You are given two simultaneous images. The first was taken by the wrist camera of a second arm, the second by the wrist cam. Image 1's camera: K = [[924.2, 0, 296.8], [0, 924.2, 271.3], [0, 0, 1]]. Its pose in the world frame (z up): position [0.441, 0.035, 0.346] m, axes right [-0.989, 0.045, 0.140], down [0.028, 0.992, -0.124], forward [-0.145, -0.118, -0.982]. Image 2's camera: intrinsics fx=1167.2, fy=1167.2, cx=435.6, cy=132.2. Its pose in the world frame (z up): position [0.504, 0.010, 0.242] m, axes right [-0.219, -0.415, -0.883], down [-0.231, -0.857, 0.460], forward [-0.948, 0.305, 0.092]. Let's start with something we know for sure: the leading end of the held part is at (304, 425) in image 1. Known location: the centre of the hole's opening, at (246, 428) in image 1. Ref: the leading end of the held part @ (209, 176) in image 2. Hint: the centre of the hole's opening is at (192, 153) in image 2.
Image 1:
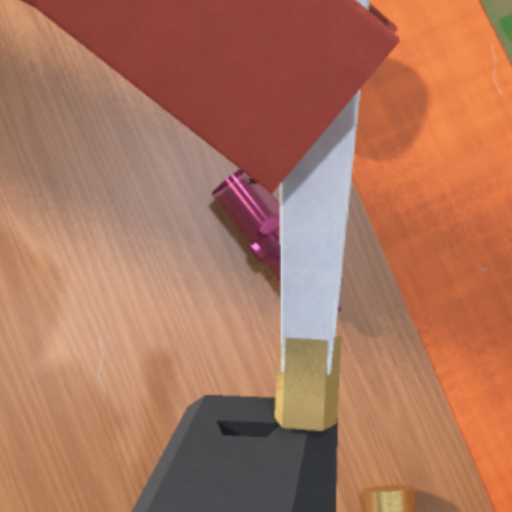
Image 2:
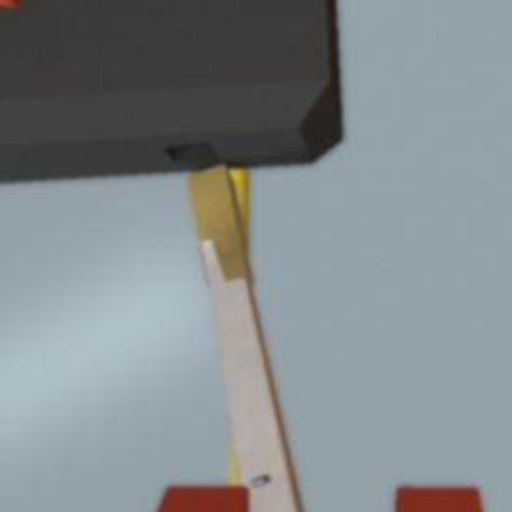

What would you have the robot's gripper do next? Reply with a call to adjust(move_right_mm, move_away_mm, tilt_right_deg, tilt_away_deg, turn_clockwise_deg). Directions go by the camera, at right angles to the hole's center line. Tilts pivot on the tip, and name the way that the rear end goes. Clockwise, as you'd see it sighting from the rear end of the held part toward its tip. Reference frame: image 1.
adjust(-5.0, 0.3, -2, -9, -1)

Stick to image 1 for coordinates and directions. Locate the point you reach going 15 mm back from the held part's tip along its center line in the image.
(312, 253)

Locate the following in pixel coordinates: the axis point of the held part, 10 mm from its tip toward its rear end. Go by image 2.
(236, 316)

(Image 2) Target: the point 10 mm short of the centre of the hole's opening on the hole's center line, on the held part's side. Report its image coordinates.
(195, 305)

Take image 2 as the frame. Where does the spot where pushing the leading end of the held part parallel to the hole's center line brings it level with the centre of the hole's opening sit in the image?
(209, 170)

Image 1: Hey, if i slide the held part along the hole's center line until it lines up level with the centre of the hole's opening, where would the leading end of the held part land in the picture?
(304, 430)
